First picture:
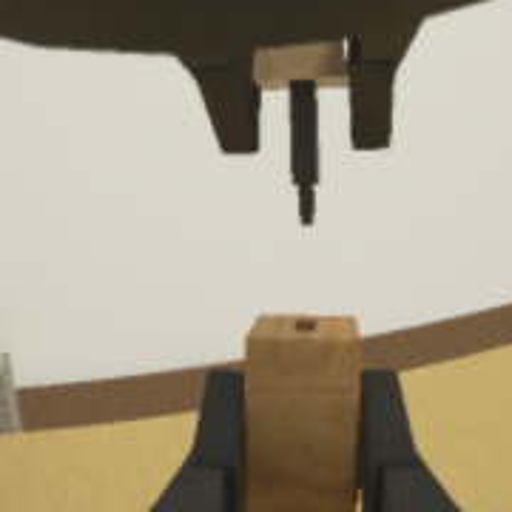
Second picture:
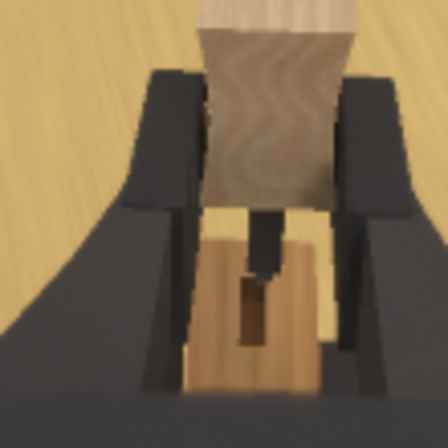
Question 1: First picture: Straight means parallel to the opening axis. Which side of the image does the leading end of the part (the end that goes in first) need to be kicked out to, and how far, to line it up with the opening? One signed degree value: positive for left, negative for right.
2°
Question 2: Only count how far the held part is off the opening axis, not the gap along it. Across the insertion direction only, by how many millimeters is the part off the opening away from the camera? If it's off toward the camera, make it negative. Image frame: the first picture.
-2 mm
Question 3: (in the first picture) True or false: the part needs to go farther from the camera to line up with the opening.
True
